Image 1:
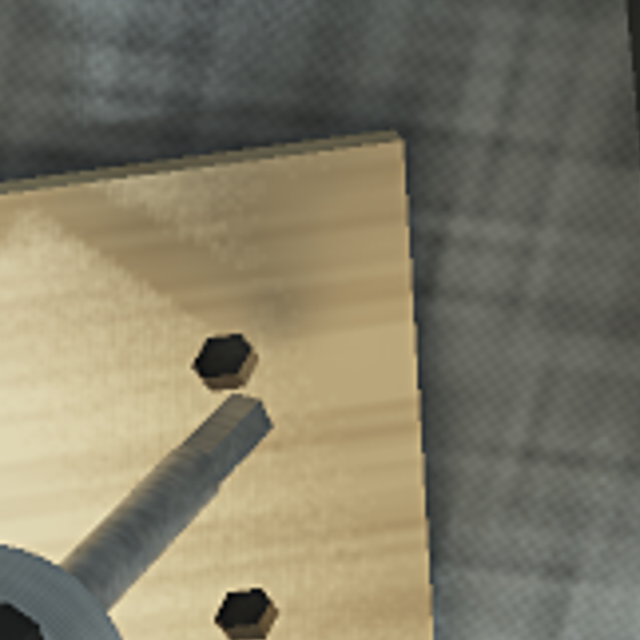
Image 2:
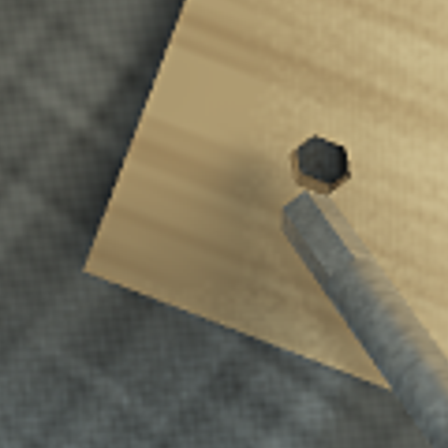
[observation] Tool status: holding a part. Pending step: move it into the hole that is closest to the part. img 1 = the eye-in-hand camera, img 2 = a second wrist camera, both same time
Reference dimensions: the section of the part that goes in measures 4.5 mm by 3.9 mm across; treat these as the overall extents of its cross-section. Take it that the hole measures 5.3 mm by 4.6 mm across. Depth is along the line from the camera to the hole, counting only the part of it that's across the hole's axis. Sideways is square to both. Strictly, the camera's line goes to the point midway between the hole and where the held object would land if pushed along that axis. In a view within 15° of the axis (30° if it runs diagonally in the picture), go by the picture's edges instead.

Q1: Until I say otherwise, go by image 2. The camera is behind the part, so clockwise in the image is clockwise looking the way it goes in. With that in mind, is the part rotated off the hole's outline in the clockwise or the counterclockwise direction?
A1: It's rotated off in the clockwise direction.

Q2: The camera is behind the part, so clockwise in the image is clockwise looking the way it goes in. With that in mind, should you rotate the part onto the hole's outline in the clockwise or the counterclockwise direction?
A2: Rotate it in the counterclockwise direction.

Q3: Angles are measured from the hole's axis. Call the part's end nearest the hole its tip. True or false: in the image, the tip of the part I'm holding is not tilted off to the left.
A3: False

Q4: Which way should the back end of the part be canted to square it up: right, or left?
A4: It should be canted left.
